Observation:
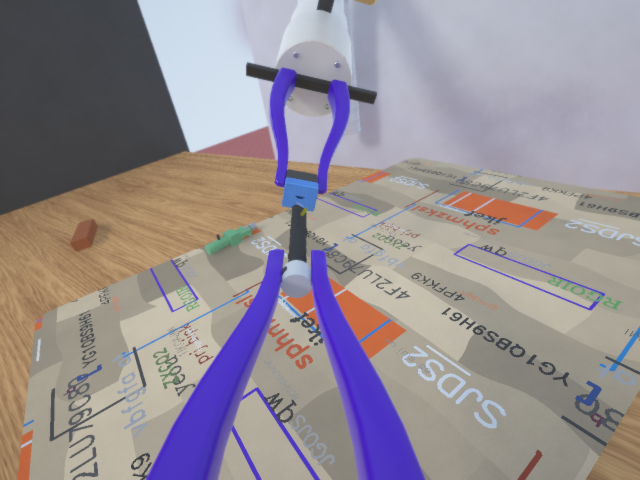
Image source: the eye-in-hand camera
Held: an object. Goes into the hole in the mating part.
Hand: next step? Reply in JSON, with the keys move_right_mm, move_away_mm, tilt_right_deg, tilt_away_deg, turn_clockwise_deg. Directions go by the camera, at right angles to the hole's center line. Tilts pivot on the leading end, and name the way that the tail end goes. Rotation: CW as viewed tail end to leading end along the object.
{"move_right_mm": 0.0, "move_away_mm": 0.1, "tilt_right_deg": 0, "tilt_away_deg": 0, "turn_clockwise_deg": -21}
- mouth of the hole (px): (299, 197)
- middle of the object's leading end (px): (299, 204)
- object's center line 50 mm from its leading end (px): (297, 251)
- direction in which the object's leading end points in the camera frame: [-0.04, -0.51, 0.86]
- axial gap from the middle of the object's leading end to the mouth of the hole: 9.2 mm
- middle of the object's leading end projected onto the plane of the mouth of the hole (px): (299, 197)
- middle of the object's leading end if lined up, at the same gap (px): (299, 204)
